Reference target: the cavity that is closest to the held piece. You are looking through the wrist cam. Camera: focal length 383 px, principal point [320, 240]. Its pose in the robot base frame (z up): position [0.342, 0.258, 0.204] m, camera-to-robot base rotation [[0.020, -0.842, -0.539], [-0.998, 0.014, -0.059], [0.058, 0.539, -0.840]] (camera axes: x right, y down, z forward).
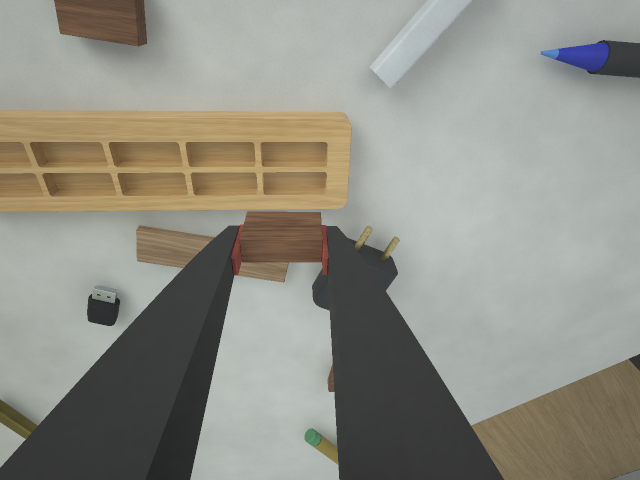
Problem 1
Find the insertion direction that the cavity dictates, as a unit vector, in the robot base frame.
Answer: [0.00, 0.00, -1.00]
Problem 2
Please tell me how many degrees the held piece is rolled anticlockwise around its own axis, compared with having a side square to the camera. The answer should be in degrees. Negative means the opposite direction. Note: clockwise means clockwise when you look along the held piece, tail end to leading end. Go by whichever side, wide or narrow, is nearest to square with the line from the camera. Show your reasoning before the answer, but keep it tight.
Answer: Across its leading end, its midline runs from [247, 222] to [320, 222]
Square to the camera, that would run from [247, 218] to [320, 226]
So it's rolled about 7° anticlockwise
Answer: 7
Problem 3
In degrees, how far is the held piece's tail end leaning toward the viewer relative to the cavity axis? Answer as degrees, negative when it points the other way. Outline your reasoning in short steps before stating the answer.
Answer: If it were straight, the held piece would be seen about 30° from end-on
It's seen about 31° from end-on
Its tail end leans 31 - 30 = 1° away from the viewer, so its leading end points toward the viewer
Answer: -1
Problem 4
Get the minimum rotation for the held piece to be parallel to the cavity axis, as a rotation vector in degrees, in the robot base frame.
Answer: [2, 0, 0]
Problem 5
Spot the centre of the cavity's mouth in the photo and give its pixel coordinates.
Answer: [294, 183]
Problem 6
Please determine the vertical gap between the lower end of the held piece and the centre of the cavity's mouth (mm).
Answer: 42.3 mm
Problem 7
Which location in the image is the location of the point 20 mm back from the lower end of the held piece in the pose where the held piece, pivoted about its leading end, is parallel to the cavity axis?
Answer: [283, 247]
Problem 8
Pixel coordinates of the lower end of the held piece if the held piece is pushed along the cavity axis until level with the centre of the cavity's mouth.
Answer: [286, 183]
